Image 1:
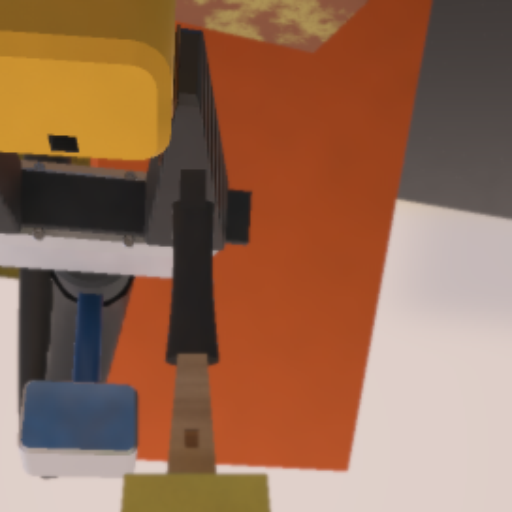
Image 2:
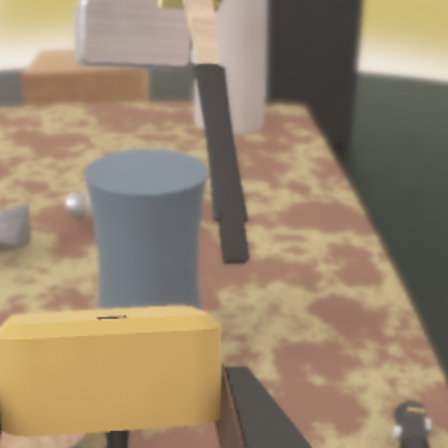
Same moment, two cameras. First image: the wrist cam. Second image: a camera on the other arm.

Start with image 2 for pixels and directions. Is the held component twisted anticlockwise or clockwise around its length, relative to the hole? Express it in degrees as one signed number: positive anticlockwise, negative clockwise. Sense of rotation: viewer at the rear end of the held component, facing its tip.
3
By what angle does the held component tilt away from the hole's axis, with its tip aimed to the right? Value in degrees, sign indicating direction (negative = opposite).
3
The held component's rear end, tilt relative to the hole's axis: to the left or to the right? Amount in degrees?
Left, 3°
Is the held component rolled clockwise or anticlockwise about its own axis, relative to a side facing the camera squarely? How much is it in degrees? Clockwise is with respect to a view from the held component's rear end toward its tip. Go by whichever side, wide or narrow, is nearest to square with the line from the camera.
Unclear from this view: somewhere between 0° and 35° anticlockwise. I'd look again from closer, or from another side.
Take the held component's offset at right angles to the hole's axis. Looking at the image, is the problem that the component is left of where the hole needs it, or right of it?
It's right of it.
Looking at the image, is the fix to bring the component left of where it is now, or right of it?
The fix is to bring it left.
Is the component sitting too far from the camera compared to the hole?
Yes
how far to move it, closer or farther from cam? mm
closer, 9 mm
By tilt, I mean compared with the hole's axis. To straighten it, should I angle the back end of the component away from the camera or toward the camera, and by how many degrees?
Toward the camera, 20 degrees
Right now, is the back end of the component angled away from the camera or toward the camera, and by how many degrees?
Away from the camera, 20 degrees
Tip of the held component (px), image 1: [193, 177]
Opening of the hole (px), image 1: [63, 143]
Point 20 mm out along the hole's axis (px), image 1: [54, 232]
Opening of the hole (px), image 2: [112, 317]
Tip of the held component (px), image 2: [236, 262]
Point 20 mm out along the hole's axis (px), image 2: [107, 210]
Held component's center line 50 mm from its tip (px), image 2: [207, 57]
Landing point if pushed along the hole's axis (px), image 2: [237, 309]
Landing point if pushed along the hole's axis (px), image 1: [194, 135]
